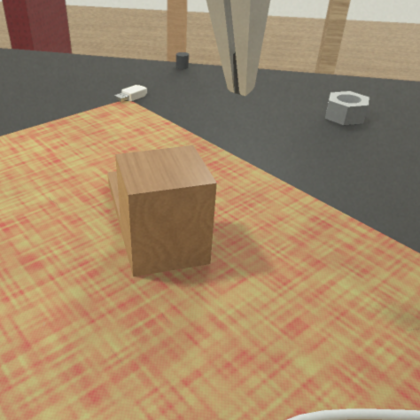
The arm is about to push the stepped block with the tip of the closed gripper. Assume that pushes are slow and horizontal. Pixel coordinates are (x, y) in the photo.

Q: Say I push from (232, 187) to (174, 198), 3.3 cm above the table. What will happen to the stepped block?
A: It slides along with almost no turn.
